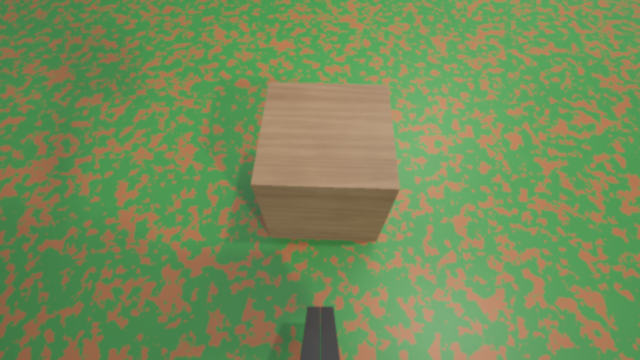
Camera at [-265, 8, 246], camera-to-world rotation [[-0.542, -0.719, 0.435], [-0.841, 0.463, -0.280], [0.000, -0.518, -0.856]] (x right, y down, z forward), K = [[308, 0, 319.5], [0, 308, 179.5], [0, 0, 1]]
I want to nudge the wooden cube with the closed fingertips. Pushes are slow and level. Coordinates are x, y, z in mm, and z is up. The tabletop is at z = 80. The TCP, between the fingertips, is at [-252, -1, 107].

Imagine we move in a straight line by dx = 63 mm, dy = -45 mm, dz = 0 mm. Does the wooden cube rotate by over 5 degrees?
No
